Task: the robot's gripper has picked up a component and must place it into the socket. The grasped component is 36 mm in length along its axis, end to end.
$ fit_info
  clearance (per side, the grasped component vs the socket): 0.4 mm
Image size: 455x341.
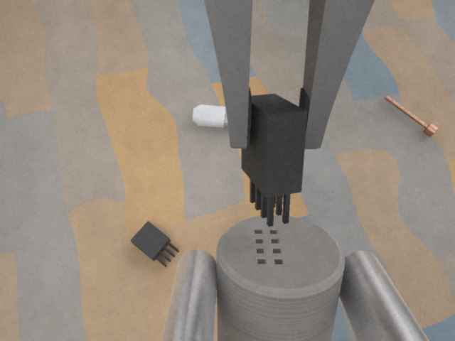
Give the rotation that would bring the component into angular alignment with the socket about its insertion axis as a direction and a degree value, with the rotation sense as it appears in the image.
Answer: clockwise 17 deg
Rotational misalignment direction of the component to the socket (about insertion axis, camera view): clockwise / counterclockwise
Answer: counterclockwise
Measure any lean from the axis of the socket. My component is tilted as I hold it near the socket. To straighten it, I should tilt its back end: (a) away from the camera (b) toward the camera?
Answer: b
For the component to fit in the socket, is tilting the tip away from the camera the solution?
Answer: Yes
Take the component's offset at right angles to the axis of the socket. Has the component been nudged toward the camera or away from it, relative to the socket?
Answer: Away from it
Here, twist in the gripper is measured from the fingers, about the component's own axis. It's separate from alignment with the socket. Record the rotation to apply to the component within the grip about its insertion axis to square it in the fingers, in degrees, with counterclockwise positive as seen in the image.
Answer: -17°
